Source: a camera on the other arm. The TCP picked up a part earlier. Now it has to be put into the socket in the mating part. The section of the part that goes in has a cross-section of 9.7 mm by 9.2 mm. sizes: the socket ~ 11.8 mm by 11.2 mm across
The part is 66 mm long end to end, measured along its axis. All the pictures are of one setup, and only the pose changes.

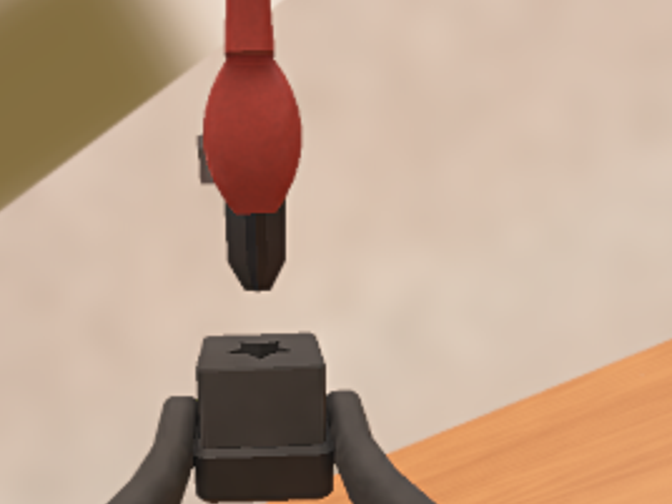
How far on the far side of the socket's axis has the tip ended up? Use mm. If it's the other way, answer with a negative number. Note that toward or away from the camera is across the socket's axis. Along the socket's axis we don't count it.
0.0

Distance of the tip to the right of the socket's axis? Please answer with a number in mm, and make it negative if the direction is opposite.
0.0

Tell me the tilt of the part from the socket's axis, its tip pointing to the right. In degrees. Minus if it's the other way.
0
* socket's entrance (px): (259, 349)

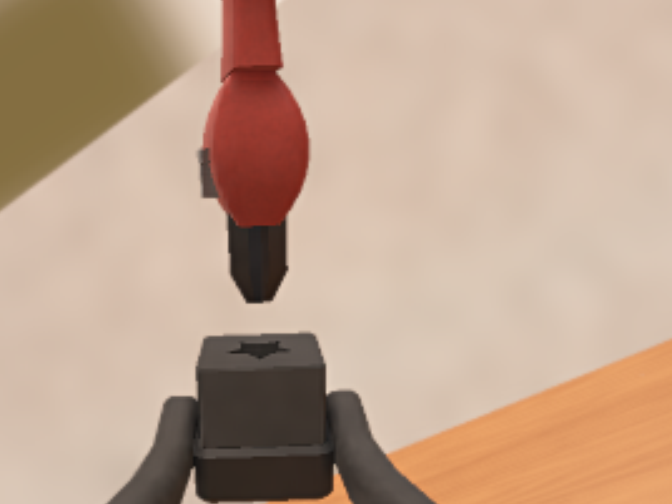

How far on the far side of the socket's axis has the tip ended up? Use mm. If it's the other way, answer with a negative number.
0.0

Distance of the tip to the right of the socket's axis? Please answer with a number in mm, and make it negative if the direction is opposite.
+0.1

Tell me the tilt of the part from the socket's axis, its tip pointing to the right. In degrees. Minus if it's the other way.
0
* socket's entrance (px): (259, 349)

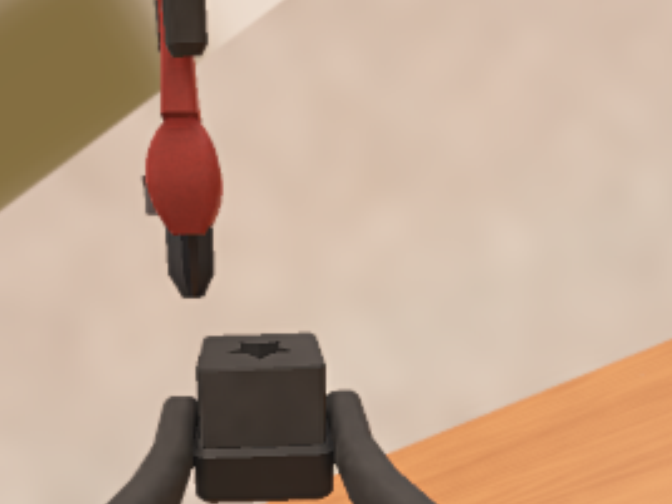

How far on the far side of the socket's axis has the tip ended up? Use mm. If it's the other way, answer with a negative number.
+29.6

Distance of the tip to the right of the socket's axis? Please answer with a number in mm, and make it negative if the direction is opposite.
-12.1
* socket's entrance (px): (259, 349)

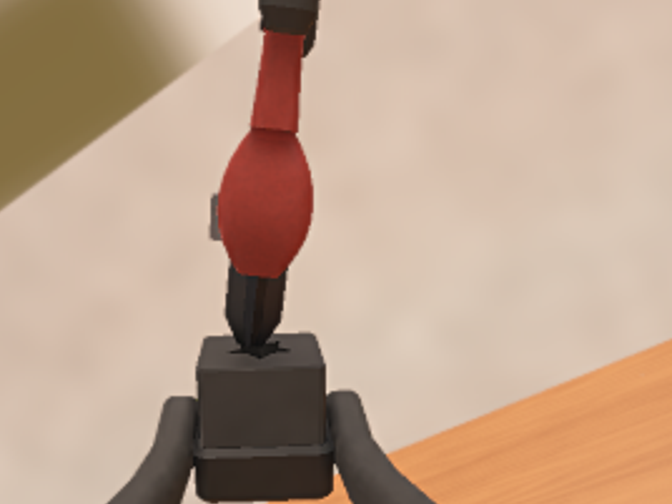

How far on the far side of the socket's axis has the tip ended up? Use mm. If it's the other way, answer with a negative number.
0.0

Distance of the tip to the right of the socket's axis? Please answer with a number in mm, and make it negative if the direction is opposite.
-1.7

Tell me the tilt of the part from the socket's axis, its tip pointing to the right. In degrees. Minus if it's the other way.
-8
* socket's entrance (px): (259, 349)

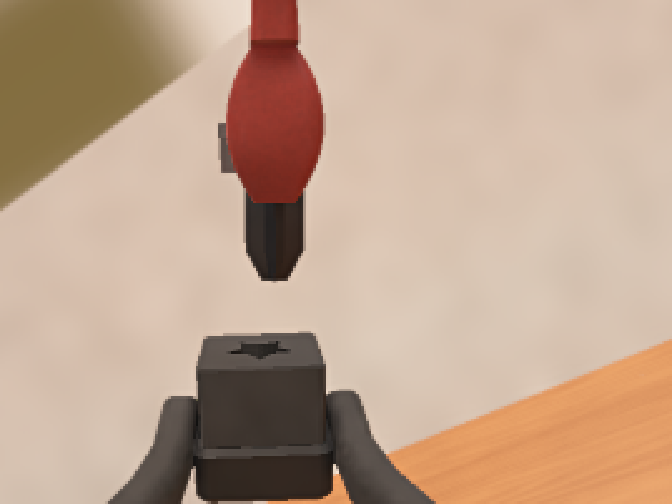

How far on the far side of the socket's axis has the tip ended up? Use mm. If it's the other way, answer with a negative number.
+1.1

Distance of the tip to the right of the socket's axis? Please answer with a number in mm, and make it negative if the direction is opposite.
+2.9

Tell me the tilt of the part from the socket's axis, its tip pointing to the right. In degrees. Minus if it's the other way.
-1
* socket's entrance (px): (259, 349)

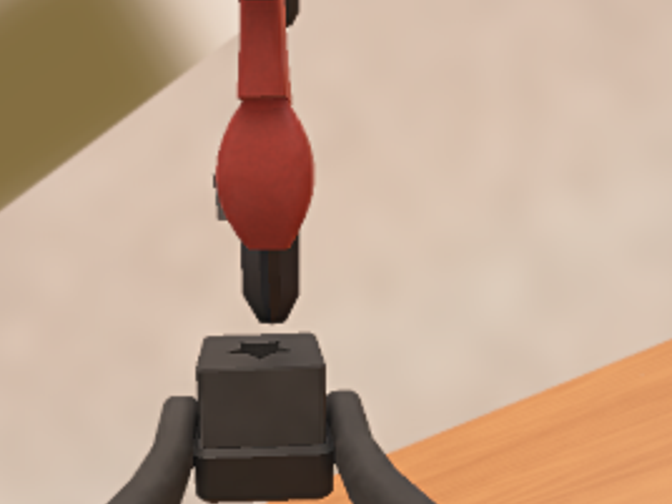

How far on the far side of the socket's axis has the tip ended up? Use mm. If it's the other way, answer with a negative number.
+0.4

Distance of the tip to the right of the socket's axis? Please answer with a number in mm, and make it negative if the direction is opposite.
+2.4

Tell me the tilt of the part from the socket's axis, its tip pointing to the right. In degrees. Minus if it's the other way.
0
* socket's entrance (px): (259, 349)

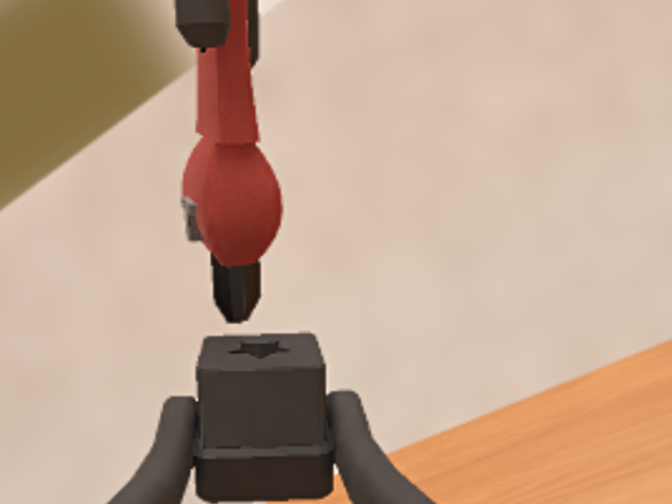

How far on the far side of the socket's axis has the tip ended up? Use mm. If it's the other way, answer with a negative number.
+20.3

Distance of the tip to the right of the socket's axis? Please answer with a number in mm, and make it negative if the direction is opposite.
-4.0

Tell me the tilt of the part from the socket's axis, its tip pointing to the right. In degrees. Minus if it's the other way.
0
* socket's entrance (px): (259, 349)

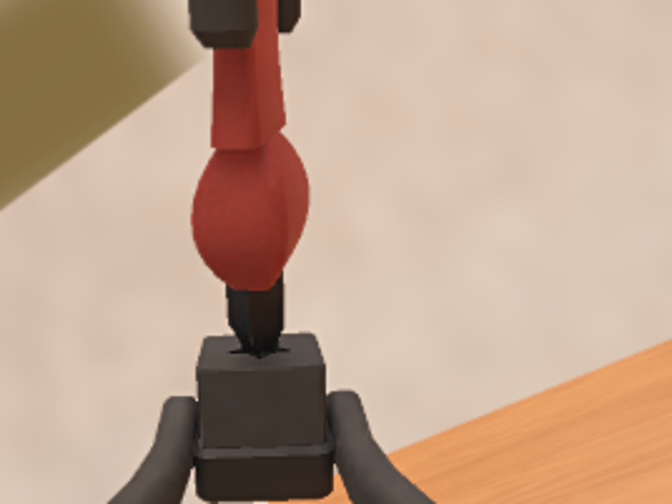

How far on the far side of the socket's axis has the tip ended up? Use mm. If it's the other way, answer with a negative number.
-1.9

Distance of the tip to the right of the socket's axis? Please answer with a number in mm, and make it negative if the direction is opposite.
-0.1

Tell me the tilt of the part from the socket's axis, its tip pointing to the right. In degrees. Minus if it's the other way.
0
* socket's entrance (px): (259, 349)
